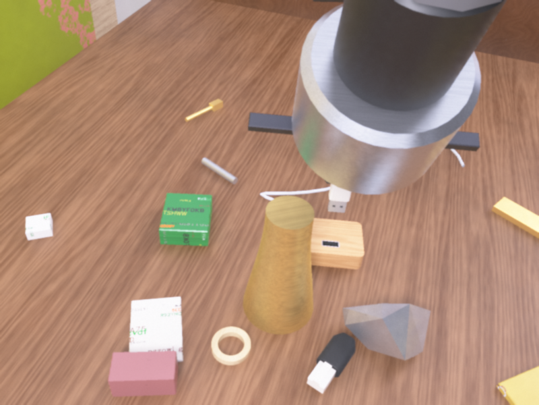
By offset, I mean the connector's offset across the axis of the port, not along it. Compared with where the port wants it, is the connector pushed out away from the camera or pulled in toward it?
Pulled in
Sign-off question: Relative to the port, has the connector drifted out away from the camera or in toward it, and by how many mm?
In toward the camera, 3.9 mm
